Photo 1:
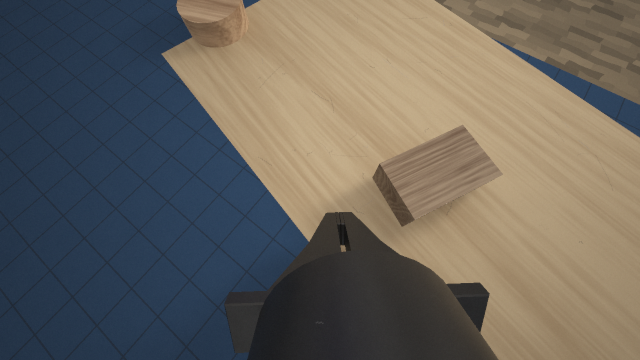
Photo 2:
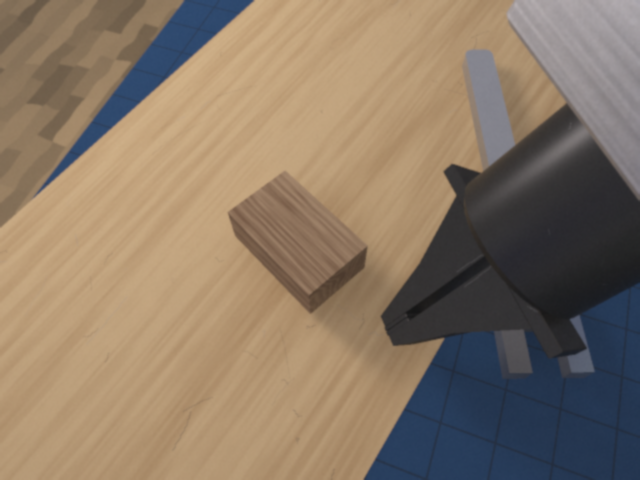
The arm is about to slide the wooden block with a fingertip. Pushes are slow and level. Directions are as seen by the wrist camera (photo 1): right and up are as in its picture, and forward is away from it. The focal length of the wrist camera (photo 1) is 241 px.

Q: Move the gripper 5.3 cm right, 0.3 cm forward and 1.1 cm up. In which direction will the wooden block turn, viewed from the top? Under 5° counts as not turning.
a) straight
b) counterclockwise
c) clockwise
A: b

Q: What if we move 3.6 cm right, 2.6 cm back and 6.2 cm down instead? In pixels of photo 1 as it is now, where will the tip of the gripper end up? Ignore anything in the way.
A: [412, 352]

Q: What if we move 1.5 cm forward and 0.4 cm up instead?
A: [337, 212]

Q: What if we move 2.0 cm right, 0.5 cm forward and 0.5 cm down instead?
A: [368, 228]
